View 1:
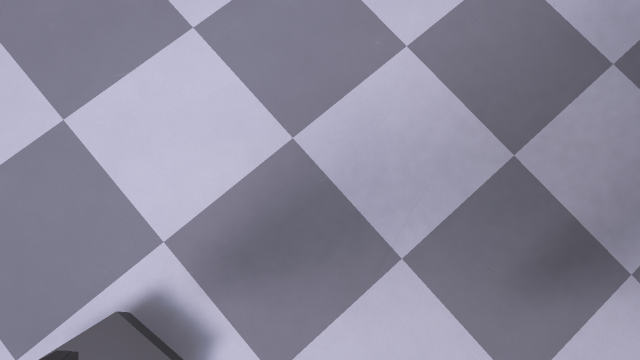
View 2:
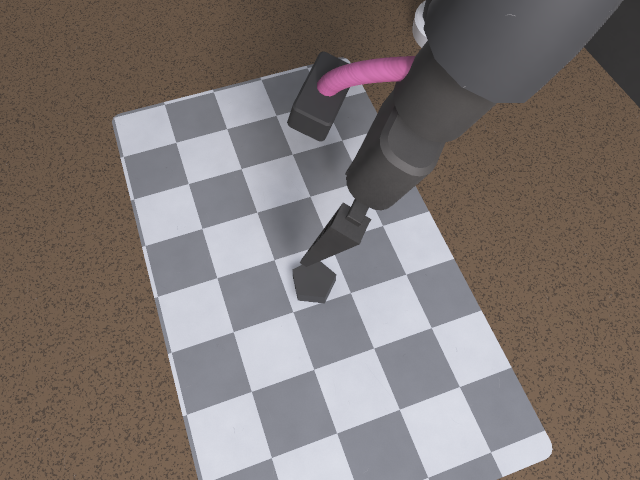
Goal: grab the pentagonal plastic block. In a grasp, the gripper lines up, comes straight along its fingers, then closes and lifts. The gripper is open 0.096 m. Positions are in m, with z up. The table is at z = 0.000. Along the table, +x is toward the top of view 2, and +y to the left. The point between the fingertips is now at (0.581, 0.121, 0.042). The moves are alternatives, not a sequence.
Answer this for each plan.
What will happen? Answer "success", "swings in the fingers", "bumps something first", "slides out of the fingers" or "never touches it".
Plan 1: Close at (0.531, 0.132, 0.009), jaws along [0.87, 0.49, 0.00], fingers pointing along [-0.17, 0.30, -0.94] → success
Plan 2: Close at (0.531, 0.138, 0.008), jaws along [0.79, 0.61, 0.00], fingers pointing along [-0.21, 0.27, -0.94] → success
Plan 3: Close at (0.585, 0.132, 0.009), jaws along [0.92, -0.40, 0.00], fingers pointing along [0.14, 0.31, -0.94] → bumps something first
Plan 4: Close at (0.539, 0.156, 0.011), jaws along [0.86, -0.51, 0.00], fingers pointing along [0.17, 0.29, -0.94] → slides out of the fingers
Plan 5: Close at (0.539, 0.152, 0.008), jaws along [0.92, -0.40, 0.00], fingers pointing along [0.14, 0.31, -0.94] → slides out of the fingers
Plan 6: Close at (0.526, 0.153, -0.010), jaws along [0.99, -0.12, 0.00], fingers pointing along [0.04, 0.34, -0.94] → bumps something first
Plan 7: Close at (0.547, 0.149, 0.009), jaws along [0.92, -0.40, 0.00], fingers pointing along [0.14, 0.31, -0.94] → slides out of the fingers
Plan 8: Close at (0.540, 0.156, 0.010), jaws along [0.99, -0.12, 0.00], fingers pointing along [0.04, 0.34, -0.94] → slides out of the fingers
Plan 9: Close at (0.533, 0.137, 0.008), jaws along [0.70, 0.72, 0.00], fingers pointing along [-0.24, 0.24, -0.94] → success
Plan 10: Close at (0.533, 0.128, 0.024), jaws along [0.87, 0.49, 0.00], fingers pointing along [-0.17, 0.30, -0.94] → never touches it
